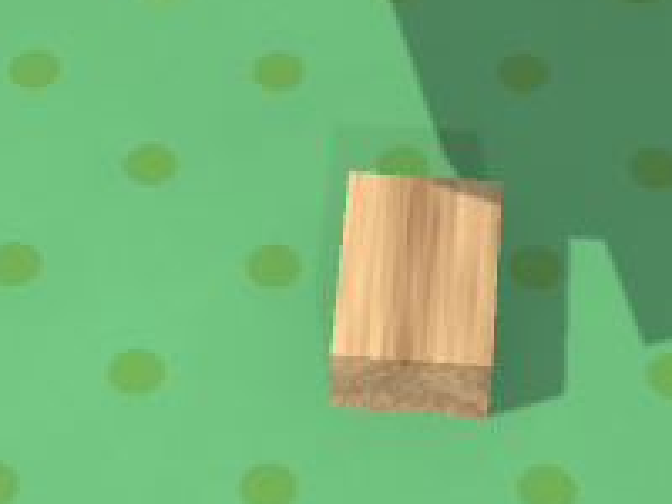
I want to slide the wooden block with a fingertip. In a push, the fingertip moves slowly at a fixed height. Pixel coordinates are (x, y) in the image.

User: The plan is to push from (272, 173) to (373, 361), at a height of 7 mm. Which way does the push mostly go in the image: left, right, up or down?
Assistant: down

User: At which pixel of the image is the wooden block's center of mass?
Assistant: (417, 292)

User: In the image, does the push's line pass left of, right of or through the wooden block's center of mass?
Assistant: Left of it

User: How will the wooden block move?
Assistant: It slides, and turns counterclockwise by about 20° (seen from above).
